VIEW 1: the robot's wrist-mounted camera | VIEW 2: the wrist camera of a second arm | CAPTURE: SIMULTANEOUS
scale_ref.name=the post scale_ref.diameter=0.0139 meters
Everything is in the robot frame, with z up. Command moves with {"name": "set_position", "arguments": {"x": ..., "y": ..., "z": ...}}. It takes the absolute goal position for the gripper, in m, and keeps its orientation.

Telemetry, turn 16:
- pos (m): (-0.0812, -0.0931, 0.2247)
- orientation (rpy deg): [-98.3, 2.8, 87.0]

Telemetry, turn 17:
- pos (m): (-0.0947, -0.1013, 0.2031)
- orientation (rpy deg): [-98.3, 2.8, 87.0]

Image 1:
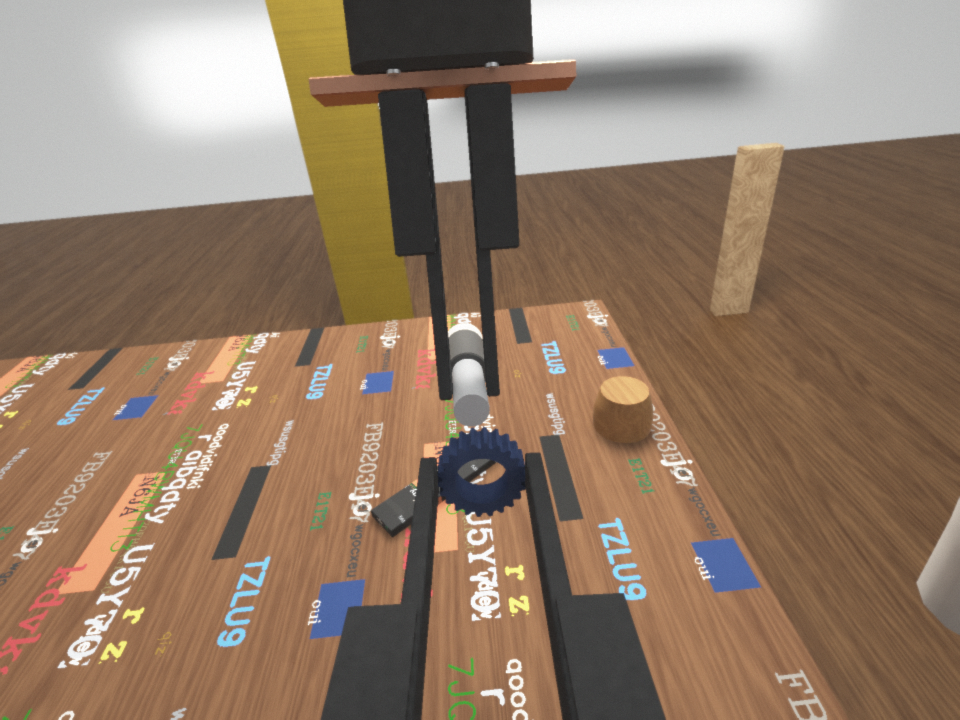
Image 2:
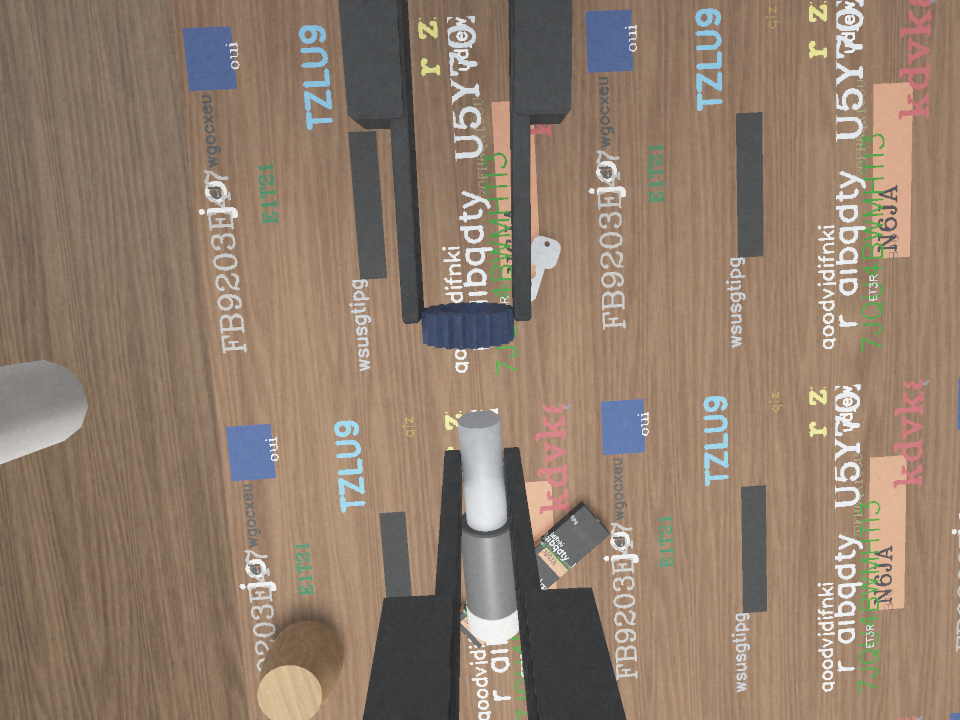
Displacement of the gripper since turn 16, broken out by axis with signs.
(-0.0135, -0.0082, -0.0216)

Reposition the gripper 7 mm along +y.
{"name": "set_position", "arguments": {"x": -0.0947, "y": -0.0943, "z": 0.2031}}

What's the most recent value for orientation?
[-98.3, 2.8, 87.0]
